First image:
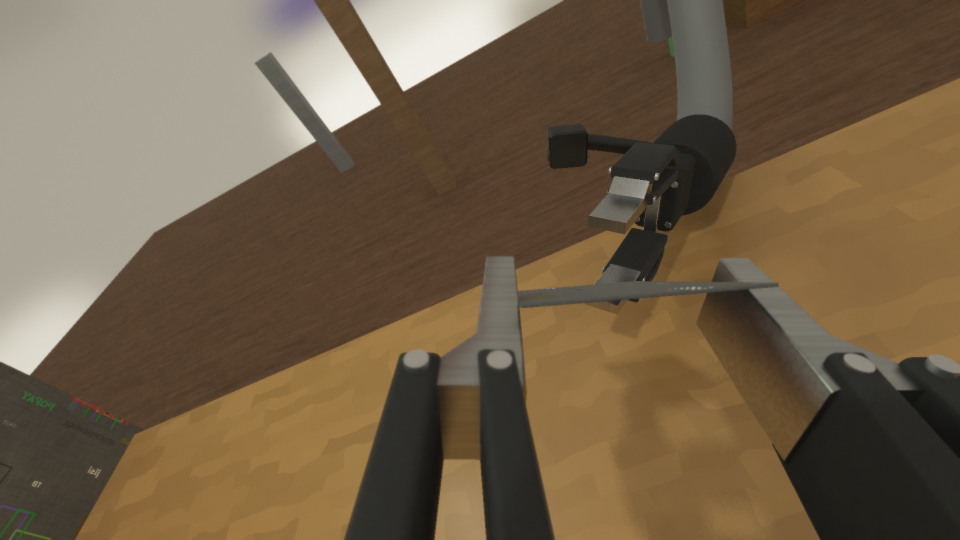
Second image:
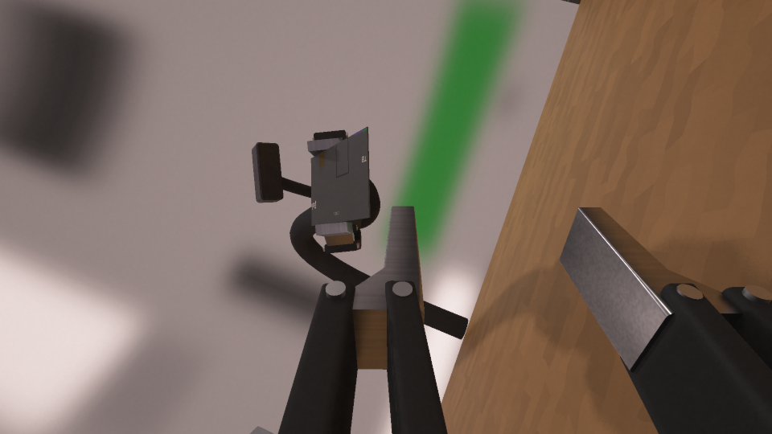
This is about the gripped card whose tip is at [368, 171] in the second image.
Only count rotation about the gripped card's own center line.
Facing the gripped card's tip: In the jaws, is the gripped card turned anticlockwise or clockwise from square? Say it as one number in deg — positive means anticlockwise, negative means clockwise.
-5

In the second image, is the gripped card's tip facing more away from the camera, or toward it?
Toward

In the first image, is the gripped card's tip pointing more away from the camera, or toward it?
Away

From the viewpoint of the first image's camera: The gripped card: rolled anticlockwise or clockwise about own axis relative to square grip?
Anticlockwise
